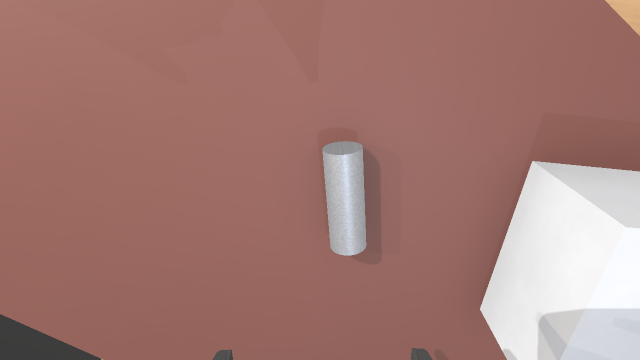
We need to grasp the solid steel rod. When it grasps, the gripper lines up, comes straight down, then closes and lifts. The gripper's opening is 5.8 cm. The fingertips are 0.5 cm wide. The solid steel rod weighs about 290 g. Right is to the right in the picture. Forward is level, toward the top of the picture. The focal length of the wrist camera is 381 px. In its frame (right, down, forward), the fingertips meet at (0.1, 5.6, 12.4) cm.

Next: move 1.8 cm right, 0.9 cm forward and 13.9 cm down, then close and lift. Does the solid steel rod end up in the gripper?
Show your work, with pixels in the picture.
Open fingertips: (303, 167) and (392, 166)
Their height above the table: 1.2 cm
Way in: clear.
The fingers overlap it by 1.4 cm from their tips.
Width at the pads: 2.5 cm
Once gripped, the pads press on it head-on.
Weight: about 290 g
Center of mass: (345, 199), 2.3 cm horizontally from the middle of where it's gripped
The pads can hold that.
Answer: Yes
